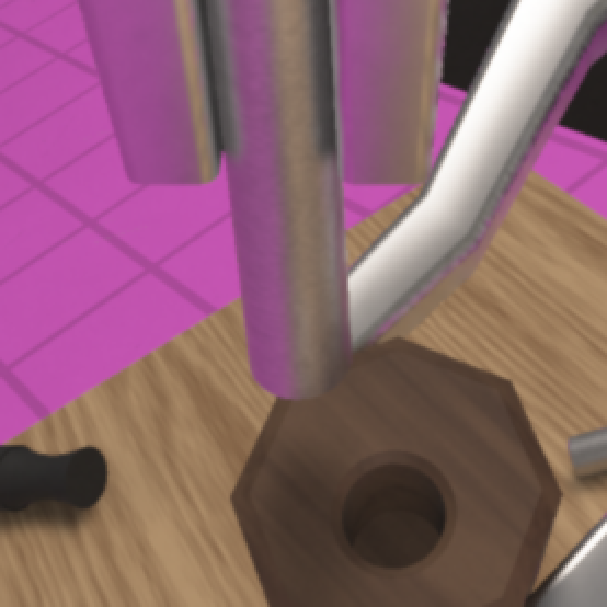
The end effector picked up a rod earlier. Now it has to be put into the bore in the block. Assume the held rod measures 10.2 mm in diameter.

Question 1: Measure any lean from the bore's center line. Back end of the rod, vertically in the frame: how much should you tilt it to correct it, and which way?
21°, down
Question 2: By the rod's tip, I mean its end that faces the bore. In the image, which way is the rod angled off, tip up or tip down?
Tip down
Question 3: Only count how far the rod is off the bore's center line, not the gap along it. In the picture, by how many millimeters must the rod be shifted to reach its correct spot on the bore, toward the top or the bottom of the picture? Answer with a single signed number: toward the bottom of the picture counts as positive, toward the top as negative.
+12.4 mm
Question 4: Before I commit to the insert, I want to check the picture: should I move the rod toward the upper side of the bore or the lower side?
Move it toward the lower side in the picture.
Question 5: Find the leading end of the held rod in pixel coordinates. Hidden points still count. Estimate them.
x=301, y=361
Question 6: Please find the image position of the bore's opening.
x=393, y=513
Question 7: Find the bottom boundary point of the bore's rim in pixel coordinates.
x=392, y=566
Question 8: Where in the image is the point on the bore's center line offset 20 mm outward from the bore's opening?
x=388, y=463
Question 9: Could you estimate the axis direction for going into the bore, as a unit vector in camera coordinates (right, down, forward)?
[-0.03, 0.47, 0.88]
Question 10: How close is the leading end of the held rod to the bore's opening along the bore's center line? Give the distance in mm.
Can't tell exactly from nearly end-on: roughly 7 to 25 mm. A side view would help.
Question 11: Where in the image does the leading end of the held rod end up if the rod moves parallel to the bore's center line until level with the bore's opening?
x=308, y=393
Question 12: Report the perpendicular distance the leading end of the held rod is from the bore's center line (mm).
15.5 mm
